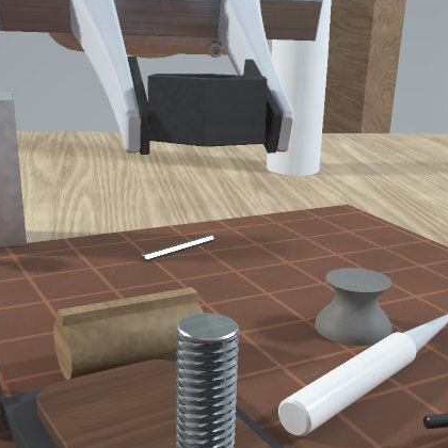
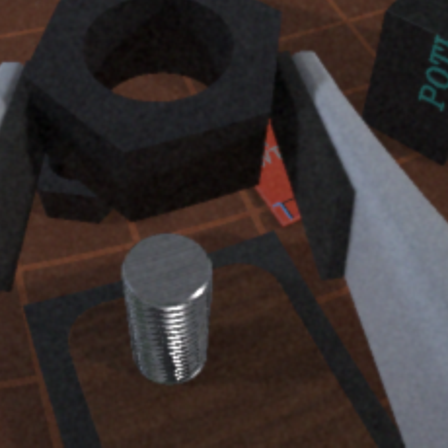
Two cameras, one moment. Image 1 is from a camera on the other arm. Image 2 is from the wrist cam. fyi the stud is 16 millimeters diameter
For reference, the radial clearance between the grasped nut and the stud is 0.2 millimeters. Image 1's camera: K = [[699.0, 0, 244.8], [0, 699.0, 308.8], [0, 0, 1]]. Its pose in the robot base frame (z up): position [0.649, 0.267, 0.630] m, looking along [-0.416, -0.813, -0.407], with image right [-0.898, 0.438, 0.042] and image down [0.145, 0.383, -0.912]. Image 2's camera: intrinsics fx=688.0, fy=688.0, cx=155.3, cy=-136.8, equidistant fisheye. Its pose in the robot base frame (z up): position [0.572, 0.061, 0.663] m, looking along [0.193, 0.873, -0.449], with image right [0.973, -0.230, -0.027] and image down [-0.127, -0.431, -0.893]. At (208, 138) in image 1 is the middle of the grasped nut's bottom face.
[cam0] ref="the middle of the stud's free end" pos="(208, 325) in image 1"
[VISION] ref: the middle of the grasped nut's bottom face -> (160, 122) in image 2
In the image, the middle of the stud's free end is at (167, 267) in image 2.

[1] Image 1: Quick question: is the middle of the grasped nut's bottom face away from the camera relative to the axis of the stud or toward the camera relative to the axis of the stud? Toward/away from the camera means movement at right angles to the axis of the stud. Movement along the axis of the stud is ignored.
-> Away
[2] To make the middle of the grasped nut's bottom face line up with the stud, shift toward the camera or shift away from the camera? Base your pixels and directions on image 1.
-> Toward
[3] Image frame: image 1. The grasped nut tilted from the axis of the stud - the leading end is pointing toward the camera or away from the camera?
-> Toward
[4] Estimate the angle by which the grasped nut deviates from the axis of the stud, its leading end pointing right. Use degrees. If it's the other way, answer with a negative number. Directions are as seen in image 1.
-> 1
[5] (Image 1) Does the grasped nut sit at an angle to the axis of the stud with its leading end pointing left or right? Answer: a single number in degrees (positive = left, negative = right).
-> -1
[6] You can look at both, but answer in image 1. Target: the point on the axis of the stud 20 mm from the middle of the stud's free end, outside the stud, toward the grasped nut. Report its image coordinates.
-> (209, 249)
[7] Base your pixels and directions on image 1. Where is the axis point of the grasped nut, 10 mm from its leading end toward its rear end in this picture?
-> (208, 93)
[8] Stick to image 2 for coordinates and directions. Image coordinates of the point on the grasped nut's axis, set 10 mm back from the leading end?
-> (158, 66)
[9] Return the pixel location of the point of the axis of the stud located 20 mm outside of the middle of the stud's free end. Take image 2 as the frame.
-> (164, 204)
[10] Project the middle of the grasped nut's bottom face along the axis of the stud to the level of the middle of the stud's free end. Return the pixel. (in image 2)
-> (166, 293)
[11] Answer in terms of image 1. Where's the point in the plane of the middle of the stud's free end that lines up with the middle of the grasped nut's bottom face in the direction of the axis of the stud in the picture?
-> (204, 316)
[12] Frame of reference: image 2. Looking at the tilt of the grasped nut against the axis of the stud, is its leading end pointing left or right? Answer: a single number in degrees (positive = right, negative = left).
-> 0
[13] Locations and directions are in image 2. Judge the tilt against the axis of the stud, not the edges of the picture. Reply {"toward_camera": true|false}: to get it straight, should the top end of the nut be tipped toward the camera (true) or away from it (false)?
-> {"toward_camera": false}
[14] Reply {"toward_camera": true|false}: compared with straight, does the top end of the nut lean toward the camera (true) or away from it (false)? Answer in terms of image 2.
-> {"toward_camera": true}
